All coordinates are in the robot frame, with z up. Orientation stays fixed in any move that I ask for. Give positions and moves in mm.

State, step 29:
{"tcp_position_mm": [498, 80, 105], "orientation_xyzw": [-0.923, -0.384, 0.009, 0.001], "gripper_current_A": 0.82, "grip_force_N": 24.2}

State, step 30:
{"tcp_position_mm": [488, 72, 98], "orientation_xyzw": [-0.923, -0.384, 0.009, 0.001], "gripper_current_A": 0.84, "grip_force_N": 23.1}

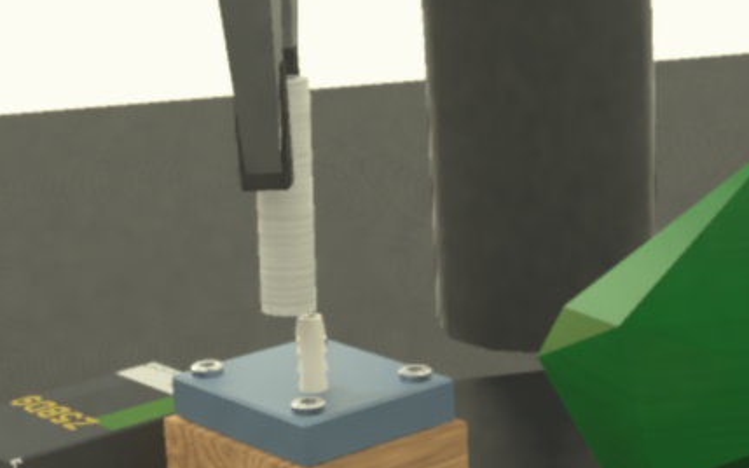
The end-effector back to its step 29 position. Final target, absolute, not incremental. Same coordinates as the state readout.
[498, 80, 105]
